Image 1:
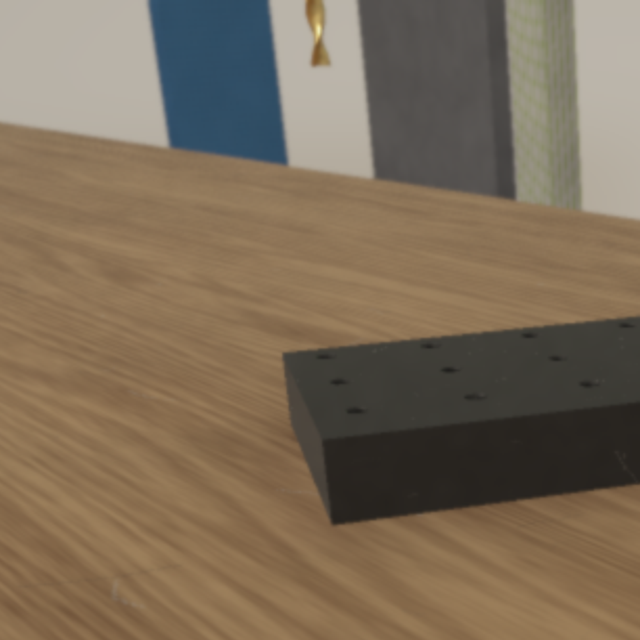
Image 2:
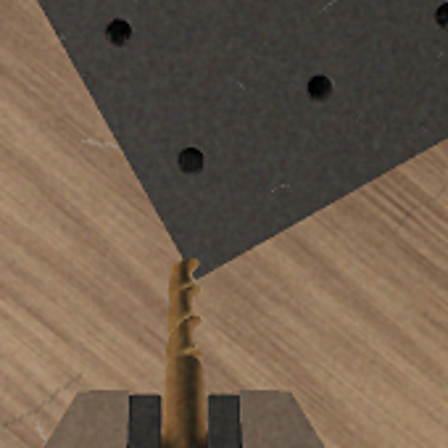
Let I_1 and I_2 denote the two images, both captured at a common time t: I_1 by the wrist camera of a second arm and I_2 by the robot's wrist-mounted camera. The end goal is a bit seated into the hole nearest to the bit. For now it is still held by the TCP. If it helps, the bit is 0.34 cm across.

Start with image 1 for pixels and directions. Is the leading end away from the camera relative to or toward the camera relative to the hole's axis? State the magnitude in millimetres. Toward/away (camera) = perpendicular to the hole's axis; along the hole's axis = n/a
Away, 3.2 mm

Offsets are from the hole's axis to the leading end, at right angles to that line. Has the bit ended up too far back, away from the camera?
Yes
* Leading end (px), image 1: x=321, y=66
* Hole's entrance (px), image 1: x=357, y=410
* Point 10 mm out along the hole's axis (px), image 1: x=351, y=357
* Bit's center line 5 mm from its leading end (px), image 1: x=317, y=34
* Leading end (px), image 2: x=184, y=266
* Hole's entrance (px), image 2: x=191, y=160
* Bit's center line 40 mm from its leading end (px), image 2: x=184, y=433
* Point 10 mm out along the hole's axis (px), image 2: x=192, y=177
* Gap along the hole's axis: 59.8 mm
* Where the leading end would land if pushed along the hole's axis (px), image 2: x=184, y=141
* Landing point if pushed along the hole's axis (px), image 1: x=357, y=405

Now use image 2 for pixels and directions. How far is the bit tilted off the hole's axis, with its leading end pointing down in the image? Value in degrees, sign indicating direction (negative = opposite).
0.0

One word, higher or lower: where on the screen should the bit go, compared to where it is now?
lower

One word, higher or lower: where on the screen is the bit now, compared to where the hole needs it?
higher
